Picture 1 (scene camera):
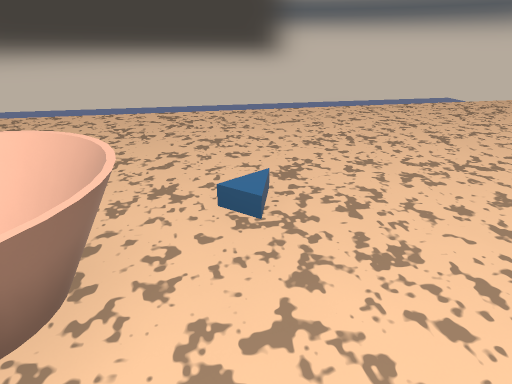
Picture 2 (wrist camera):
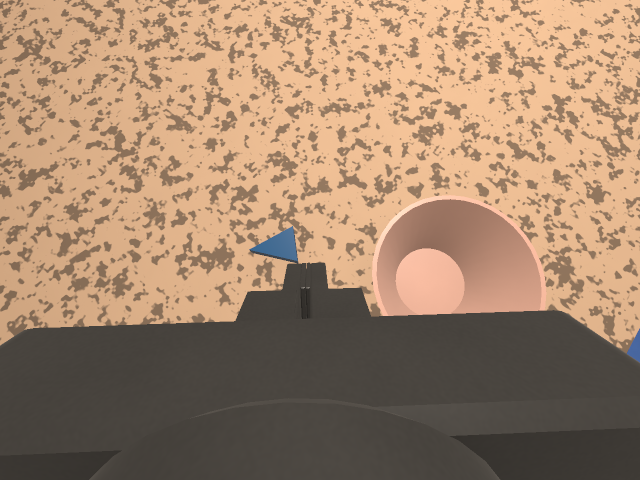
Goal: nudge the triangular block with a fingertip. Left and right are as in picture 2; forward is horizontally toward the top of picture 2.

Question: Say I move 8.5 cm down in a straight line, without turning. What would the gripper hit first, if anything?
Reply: Nothing
